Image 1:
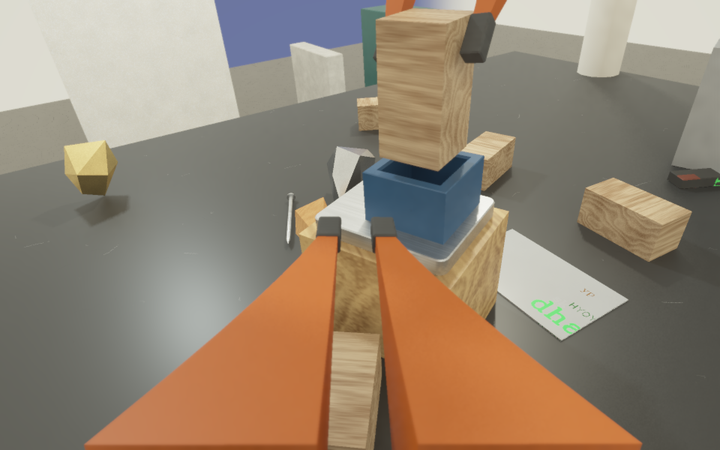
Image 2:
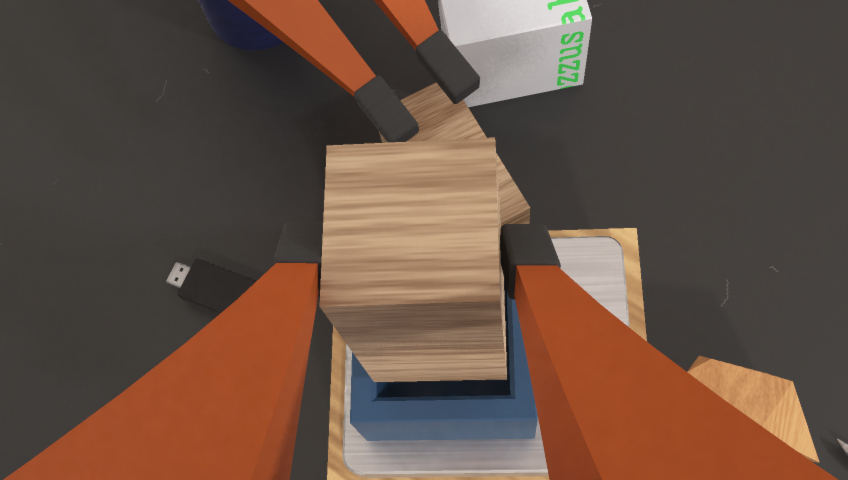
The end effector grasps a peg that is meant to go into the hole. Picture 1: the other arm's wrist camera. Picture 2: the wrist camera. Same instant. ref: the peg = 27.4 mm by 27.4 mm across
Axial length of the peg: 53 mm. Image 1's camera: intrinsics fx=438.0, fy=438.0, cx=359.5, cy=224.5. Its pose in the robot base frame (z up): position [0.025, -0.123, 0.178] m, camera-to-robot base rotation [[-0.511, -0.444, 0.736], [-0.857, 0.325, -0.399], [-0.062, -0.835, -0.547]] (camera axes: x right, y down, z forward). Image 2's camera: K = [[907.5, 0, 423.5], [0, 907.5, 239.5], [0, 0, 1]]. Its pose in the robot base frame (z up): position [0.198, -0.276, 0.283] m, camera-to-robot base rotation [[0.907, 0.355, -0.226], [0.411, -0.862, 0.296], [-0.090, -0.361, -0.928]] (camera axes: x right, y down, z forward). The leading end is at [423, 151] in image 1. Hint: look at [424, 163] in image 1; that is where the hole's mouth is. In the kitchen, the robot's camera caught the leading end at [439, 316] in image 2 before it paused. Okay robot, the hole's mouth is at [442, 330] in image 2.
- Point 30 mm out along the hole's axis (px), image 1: [425, 95]
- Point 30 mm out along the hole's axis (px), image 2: [430, 286]
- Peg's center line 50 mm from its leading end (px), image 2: [412, 228]
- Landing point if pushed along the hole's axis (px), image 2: [441, 324]
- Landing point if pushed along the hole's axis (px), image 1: [423, 164]

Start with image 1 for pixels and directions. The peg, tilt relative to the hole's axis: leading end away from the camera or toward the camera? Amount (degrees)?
0 deg

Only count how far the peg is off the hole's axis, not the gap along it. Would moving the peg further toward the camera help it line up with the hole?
No

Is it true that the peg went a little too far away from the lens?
No

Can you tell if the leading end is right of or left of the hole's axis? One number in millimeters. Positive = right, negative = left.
-1
